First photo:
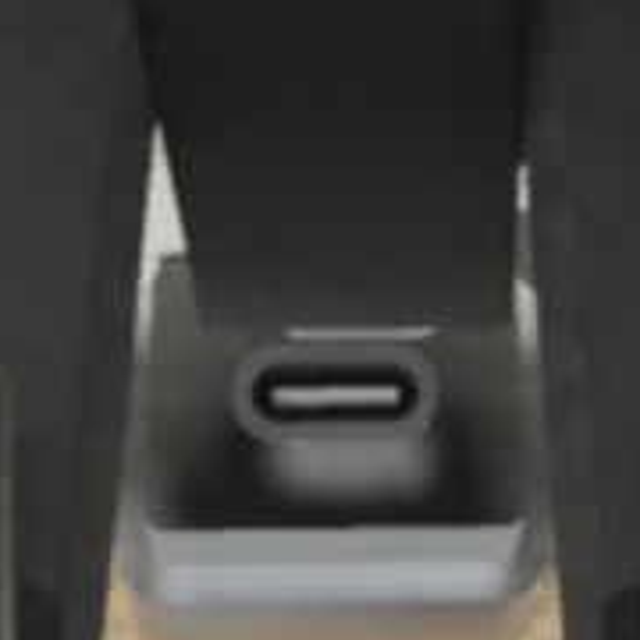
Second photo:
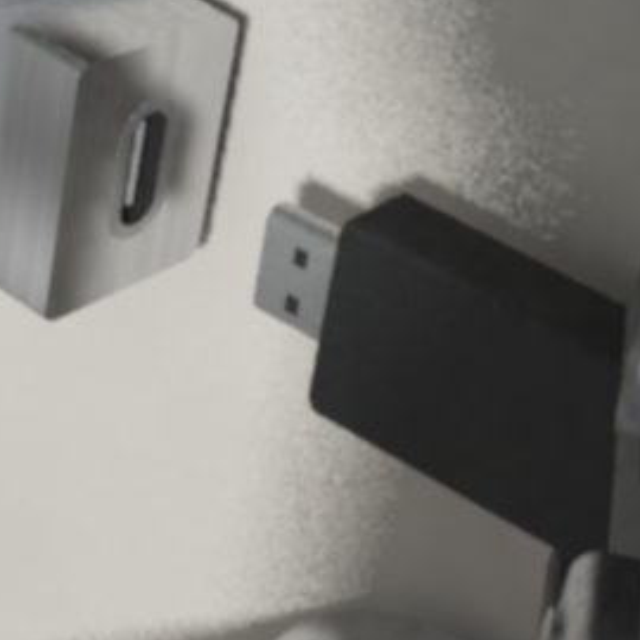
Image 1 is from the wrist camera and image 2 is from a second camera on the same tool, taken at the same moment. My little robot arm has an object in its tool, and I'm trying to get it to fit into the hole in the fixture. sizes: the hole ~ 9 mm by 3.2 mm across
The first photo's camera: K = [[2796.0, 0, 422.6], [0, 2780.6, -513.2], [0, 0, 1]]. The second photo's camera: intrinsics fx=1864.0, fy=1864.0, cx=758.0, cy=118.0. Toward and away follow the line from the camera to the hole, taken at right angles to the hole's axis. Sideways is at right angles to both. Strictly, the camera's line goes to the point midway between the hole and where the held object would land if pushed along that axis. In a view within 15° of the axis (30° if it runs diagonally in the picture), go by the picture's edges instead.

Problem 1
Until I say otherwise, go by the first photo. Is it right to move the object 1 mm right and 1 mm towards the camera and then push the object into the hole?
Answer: No. That move goes the wrong way. Swing the object's tail end 2 degrees right, pivoting on its tip. Shift the object 1 mm left and 1 mm towards the camera. Then slide it straight in.
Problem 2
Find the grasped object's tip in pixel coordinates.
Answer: (360, 314)
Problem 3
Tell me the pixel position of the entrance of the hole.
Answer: (335, 392)
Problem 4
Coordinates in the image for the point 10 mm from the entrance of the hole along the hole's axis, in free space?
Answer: (335, 338)
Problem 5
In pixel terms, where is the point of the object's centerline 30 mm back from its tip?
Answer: (342, 77)
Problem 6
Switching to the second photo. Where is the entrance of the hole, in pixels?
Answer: (142, 169)
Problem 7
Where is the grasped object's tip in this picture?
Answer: (269, 253)
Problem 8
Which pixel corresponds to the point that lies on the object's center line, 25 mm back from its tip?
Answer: (582, 423)
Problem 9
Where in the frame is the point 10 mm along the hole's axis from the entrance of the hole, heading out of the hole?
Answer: (253, 237)
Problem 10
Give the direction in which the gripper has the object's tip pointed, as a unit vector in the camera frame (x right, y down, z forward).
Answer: [-0.86, -0.40, 0.31]
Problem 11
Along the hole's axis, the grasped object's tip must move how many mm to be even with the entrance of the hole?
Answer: 11 mm
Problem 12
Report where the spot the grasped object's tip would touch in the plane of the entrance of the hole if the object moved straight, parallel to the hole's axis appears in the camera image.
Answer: (150, 180)
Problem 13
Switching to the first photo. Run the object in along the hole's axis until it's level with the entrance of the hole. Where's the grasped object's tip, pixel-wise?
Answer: (358, 374)
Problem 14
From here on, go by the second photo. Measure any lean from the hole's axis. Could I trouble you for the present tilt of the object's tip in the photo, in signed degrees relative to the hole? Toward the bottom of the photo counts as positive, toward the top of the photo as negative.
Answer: +3°
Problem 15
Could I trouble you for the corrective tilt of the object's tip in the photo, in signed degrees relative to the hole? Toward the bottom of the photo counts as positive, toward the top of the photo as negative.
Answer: -3°
